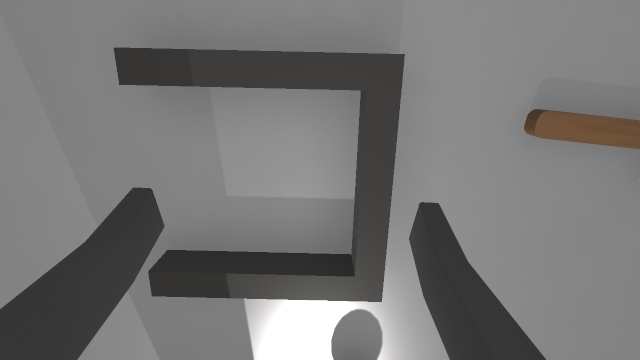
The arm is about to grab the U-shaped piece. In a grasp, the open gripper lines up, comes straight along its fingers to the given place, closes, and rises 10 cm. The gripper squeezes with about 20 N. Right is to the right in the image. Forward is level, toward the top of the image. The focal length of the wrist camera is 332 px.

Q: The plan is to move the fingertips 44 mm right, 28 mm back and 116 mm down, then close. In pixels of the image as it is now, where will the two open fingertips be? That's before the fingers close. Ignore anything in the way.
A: (306, 181) and (430, 188)

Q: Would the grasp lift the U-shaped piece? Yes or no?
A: Yes

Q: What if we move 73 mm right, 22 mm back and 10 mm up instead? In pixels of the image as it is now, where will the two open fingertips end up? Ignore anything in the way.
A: (375, 282) and (638, 295)

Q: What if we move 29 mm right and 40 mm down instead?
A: (263, 175) and (454, 185)

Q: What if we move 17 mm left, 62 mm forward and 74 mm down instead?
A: (177, 34) and (352, 44)

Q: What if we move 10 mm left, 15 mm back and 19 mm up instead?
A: (104, 279) and (393, 293)

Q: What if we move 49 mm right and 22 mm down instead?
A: (306, 188) and (521, 199)

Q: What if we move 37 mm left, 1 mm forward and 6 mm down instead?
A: (63, 200) and (307, 213)

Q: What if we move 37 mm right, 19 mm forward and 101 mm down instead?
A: (292, 117) and (434, 124)
